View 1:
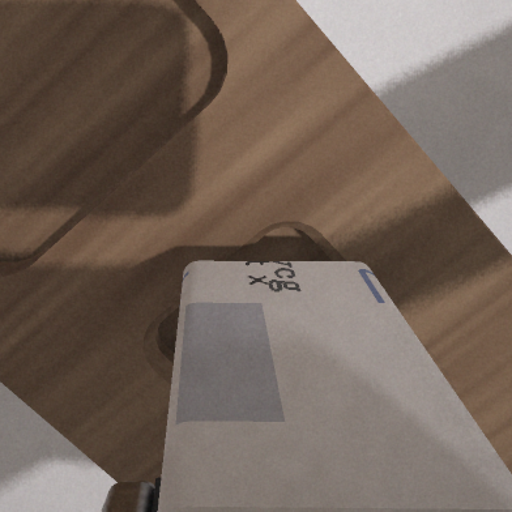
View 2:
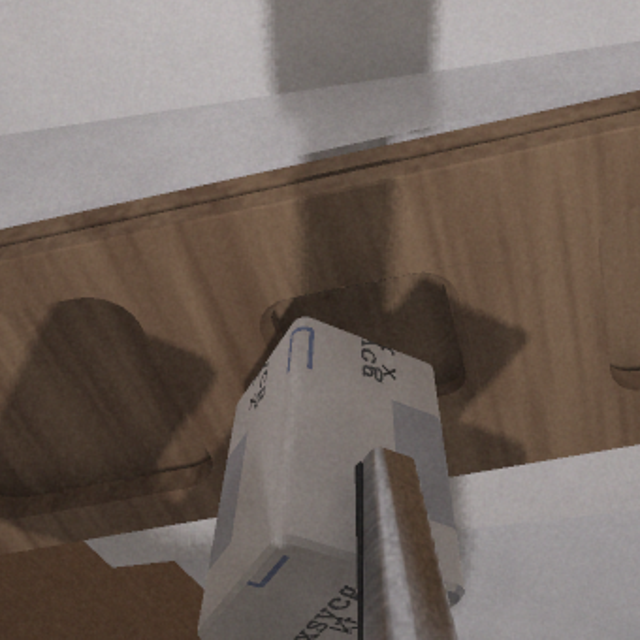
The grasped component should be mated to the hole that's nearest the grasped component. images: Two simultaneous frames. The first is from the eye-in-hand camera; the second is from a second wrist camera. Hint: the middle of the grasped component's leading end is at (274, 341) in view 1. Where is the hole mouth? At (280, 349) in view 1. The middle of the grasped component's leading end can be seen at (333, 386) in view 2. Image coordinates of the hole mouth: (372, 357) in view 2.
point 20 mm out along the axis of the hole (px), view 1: (307, 462)
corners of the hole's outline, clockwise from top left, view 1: (142, 344), (291, 220), (417, 354), (270, 463)
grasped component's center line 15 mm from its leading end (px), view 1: (292, 429)
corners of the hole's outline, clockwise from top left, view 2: (263, 311), (442, 276), (472, 399), (311, 428)
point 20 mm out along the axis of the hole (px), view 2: (377, 459)
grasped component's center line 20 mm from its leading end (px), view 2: (330, 501)
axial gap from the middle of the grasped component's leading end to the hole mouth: 7.1 mm
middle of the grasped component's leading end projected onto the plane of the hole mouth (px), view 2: (334, 353)
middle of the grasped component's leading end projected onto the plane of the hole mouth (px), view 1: (267, 312)
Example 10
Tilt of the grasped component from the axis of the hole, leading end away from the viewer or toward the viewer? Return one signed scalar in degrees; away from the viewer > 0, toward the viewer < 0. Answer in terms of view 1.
0
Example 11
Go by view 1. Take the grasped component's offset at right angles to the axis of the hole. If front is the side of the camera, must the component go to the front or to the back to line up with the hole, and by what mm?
To the back, 7.5 mm.
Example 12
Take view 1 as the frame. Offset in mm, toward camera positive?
7.5 mm
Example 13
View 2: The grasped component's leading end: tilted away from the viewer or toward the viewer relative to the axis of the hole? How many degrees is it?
0°
